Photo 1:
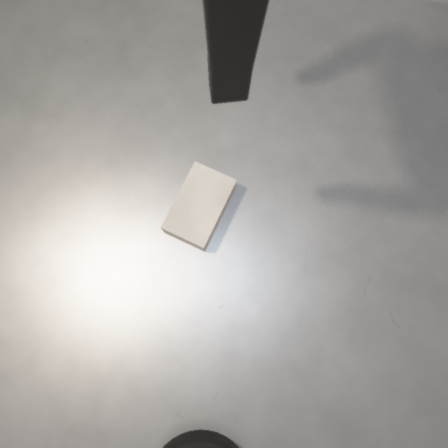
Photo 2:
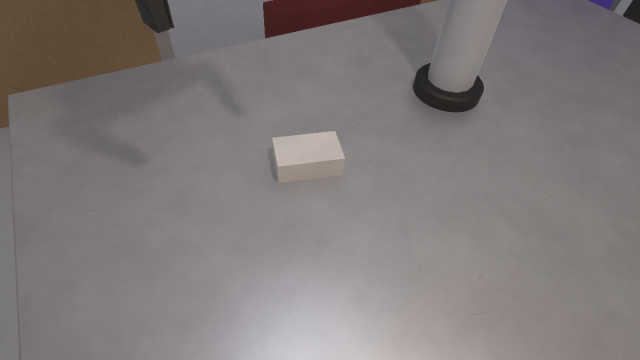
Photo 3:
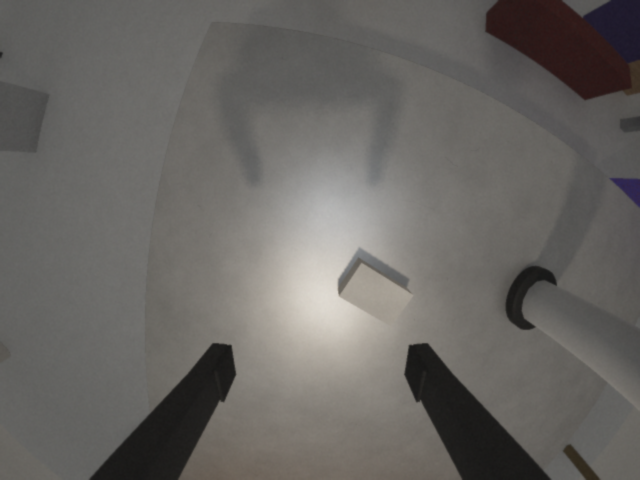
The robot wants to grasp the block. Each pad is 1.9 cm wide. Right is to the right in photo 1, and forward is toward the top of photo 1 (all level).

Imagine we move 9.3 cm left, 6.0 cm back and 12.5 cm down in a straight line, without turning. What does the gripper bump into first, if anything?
Nothing
